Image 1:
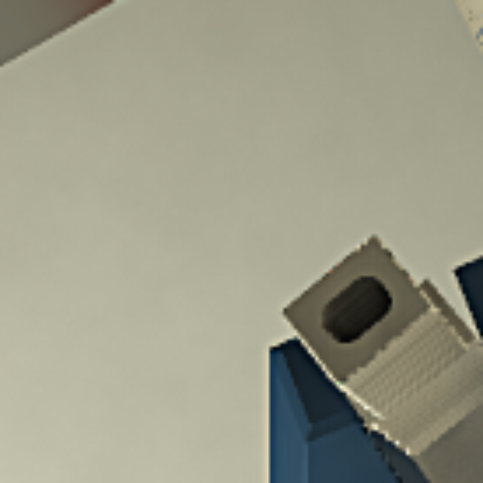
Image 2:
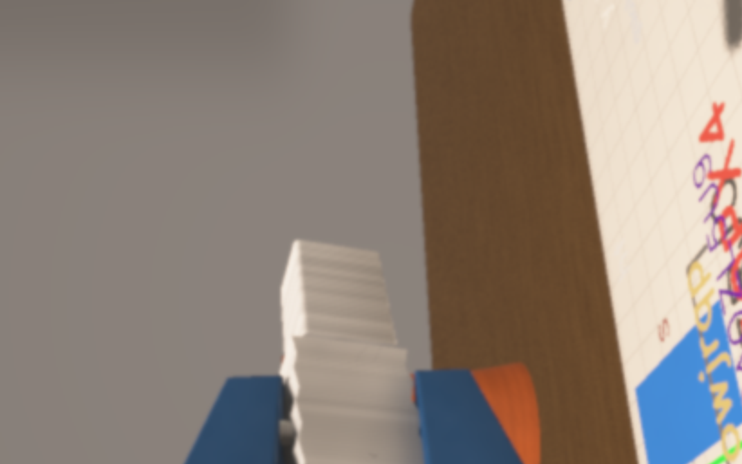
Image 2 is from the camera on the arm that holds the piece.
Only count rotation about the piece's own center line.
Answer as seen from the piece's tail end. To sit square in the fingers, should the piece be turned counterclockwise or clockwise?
Counterclockwise
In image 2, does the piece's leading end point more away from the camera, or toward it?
Away
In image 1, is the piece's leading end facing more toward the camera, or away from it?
Toward
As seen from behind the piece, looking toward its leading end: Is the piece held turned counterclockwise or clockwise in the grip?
Clockwise
